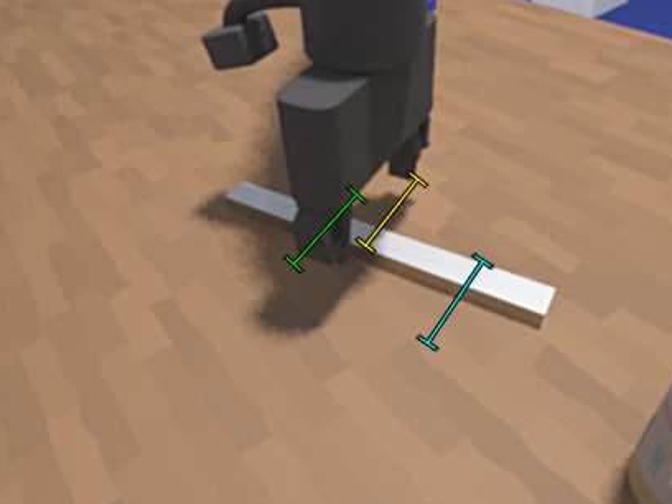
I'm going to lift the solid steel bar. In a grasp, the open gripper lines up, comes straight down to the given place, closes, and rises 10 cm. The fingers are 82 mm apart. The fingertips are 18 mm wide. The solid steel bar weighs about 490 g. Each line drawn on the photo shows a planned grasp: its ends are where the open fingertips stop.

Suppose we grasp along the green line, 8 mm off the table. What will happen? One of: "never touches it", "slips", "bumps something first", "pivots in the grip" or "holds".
holds
